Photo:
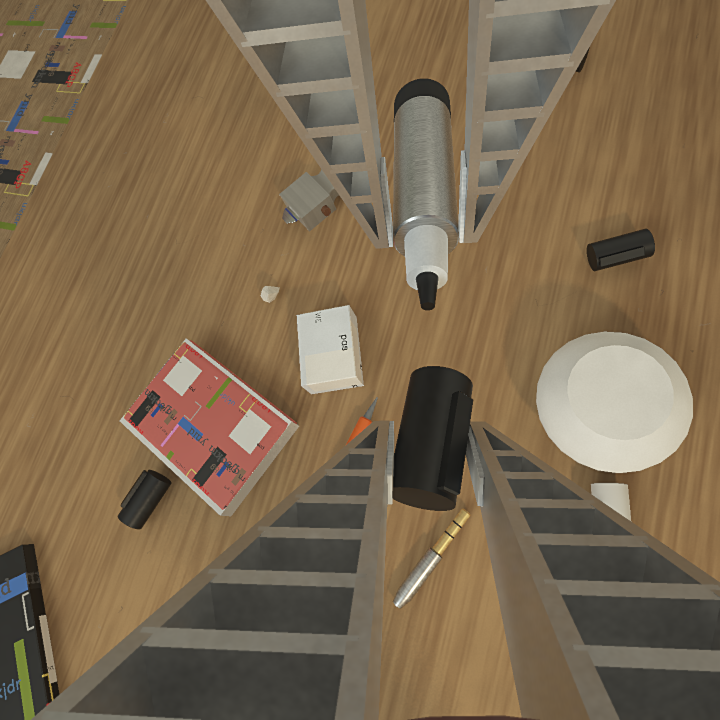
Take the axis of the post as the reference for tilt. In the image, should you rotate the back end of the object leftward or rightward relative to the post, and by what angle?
Rightward, 11°

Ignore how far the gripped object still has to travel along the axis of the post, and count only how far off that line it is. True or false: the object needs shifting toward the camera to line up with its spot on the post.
True

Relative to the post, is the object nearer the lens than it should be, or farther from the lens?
Farther

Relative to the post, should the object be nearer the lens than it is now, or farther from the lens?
Nearer

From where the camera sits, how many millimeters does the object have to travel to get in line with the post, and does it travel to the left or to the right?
3.2 mm, to the left

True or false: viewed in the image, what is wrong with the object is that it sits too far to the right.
True

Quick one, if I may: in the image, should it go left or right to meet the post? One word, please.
left
